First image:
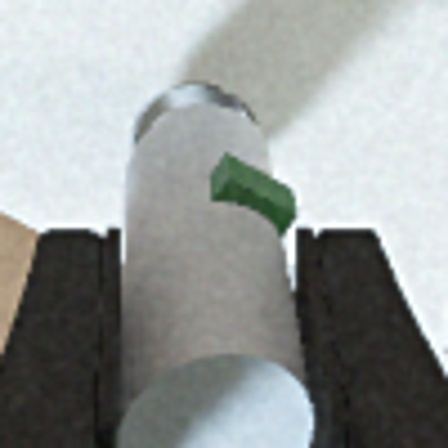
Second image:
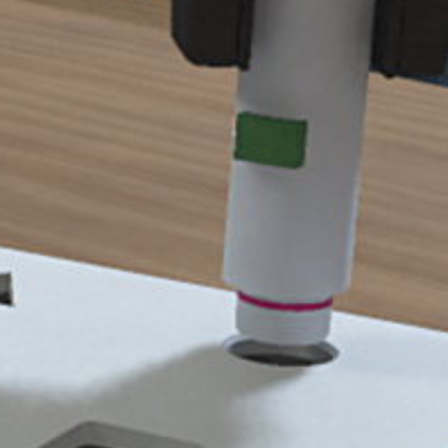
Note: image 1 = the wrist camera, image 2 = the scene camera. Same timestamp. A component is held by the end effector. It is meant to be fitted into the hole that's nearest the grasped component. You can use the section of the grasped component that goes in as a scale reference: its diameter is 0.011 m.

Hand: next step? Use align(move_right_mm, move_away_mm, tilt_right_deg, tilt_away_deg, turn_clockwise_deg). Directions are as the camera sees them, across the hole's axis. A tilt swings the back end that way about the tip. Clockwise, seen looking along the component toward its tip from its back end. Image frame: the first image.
align(0.0, 0.0, 0, 0, 0)
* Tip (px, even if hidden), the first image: x=195, y=148
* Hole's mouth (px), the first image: x=195, y=140
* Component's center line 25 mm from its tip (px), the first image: x=203, y=270
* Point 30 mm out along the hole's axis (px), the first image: x=204, y=287
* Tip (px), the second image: x=281, y=331
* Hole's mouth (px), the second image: x=280, y=348
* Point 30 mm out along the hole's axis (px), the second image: x=301, y=93
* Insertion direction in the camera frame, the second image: [-0.07, 0.97, 0.22]
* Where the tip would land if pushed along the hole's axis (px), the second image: x=280, y=348
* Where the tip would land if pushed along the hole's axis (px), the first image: x=195, y=140
